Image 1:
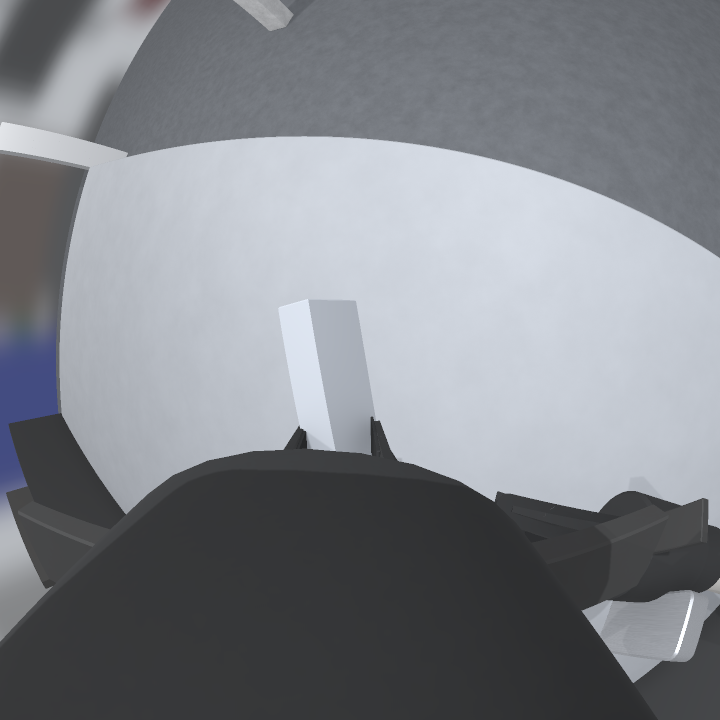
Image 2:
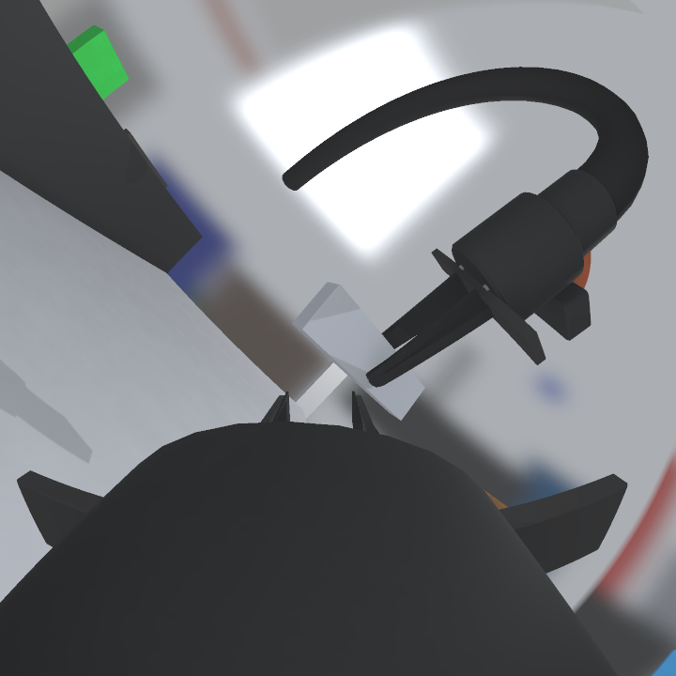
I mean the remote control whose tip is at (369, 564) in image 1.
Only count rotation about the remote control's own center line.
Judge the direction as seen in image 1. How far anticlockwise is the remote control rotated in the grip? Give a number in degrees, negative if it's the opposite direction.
-30.0
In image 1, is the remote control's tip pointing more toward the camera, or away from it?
Away
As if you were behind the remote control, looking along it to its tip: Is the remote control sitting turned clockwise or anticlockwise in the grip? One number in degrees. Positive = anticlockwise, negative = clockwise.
-30.0
